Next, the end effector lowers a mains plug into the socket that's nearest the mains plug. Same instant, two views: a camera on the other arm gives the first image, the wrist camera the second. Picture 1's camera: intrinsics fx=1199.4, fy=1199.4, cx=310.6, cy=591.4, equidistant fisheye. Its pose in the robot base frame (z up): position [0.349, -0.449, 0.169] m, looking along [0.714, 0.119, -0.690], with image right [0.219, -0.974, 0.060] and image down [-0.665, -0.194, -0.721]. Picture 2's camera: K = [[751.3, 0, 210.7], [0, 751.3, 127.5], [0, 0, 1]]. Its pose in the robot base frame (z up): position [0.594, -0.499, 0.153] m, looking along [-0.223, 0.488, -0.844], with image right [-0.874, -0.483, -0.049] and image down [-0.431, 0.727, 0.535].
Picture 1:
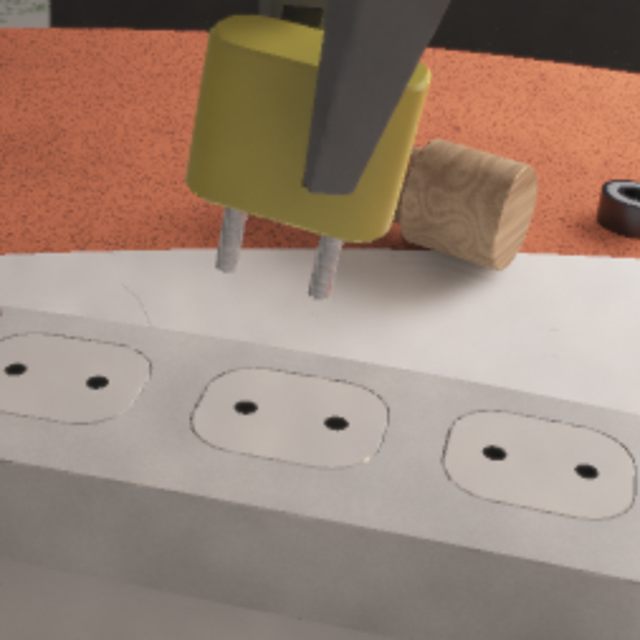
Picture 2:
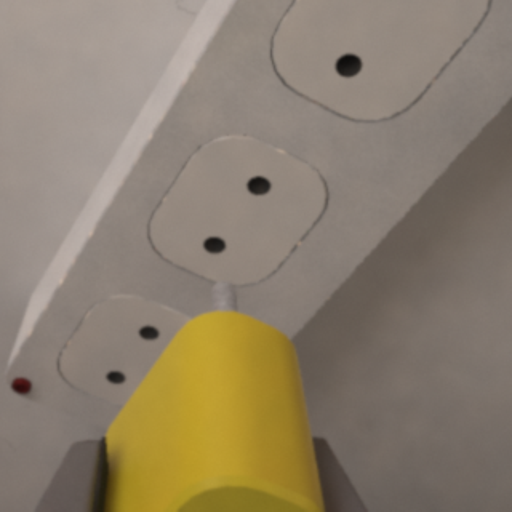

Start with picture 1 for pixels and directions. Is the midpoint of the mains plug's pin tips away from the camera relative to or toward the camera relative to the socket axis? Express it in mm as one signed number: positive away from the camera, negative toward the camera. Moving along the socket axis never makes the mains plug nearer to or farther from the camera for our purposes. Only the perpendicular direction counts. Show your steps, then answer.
Picture 1: leading end at (271, 282), socket at (290, 415)
Picture 2: leading end at (197, 325), socket at (236, 216)
Let g be the gap along the axis, d the offset away from picture 1's camera, and s the offset to the right in picture 1
s ≈ -5.2 mm
In picture 1 it looks 25.8 mm out along the axis: 0.82 g + 0.58 d + 0.01 s = 25.8
In picture 2 it looks -6.5 mm across the axis (right is positive): -0.96 d + 0.28 s = -6.5
Solving: g = 27.8 mm, d = 5.3 mm
Answer: 5.3
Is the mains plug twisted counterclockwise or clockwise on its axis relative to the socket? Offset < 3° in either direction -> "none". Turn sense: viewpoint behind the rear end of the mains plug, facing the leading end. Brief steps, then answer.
Across its leading end, its midline runs from (215, 266) to (328, 299)
Matched to the socket, that would run from (214, 266) to (328, 298)
So it's rolled about 2° clockwise
Answer: none
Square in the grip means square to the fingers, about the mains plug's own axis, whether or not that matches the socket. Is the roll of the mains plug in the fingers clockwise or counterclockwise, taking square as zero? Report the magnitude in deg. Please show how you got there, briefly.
Across its leading end, its midline runs from (215, 266) to (328, 299)
Square in the fingers, that would run from (213, 282) to (327, 283)
So it's rolled about 31° clockwise
Answer: Clockwise, 31°
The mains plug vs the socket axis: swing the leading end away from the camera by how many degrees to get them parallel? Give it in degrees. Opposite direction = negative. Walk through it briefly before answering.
If it were straight, the mains plug would be seen about 61° from end-on
It's seen about 59° from end-on
Its rear end leans 61 - 59 = 2° toward the camera, so its leading end points away from the camera
Answer: -2
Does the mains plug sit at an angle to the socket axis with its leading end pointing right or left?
Left
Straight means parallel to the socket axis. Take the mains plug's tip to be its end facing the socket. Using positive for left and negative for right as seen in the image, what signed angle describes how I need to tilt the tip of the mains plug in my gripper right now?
-8°
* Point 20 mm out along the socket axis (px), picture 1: (295, 332)
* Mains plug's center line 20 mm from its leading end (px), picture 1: (290, 192)
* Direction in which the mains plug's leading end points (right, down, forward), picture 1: [-0.19, 0.68, 0.70]
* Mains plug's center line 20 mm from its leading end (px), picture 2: (198, 407)
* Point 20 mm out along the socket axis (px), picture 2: (233, 282)
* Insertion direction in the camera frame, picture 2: [0.05, -0.53, 0.84]
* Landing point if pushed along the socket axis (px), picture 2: (205, 228)
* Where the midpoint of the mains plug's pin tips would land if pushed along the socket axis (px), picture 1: (266, 399)
